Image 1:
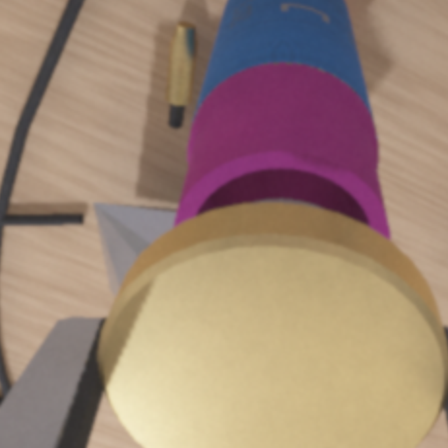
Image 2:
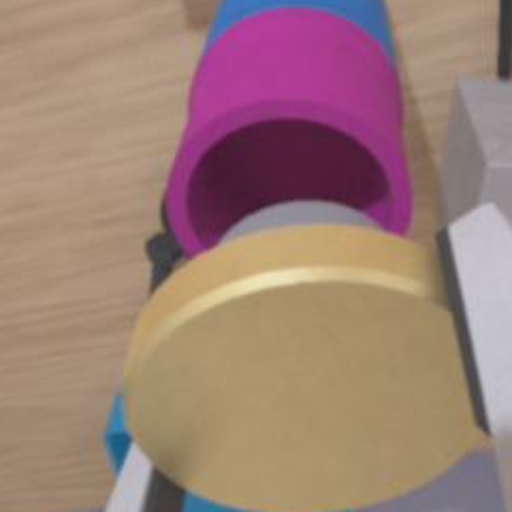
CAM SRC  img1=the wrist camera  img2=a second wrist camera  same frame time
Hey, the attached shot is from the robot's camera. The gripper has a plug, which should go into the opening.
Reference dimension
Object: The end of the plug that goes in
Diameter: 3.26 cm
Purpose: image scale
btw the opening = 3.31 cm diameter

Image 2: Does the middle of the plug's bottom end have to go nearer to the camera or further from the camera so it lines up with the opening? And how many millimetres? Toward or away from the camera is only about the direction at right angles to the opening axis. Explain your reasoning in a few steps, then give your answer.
Image 2: leading end at (304, 277), opening at (289, 209)
Image 1: leading end at (281, 275), opening at (281, 246)
Let g be the gap along the axis, d the offset away from image 2's camera, and s the offset to the right in image 2
s ≈ 2.9 mm
In image 2 it looks 9.9 mm out along the axis: 0.59 g + 0.81 d - 0.02 s = 9.9
In image 1 it looks 4.6 mm out along the axis: 0.62 g - 0.55 d - 0.56 s = 4.6
Solving: g = 12.7 mm, d = 3.0 mm
So: 3.0 mm nearer
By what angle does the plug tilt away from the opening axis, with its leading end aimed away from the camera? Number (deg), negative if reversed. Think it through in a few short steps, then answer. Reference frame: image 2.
If it were straight, the plug would be seen about 42° from end-on
It's seen about 43° from end-on
Its back end leans 43 - 42 = 1° further from the camera, so its leading end points nearer to the camera
So: -1
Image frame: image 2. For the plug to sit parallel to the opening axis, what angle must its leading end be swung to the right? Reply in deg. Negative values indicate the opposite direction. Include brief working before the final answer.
Leading end at (304, 277)
20 mm back along its center line: (313, 388)
If it were straight, that would be at (301, 385)
The difference has a component of 12.6 px to the right
At about 8.06 px/mm, that's 12.6 / 8.06 = 1.6 mm
Its back end leans asin(1.6 / 20) = 5° that way, so its leading end points to the left
So: 5
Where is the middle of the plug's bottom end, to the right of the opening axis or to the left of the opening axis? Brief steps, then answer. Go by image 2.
Leading end at (304, 277), opening at (289, 209)
Gap along the axis ≈ 12.7 mm
Pushed straight in, it lands at (306, 225)
Its miss has a component of 17.8 px to the right
Scale that way ≈ 6.19 px/mm
Offset = 17.8 / 6.19 = 2.9 mm
So: Right
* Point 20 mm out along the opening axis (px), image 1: (279, 326)
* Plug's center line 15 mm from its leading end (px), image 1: (276, 339)
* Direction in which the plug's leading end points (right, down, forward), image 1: [0.04, -0.48, 0.87]
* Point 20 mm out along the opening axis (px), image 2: (283, 295)
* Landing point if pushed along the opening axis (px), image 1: (282, 227)
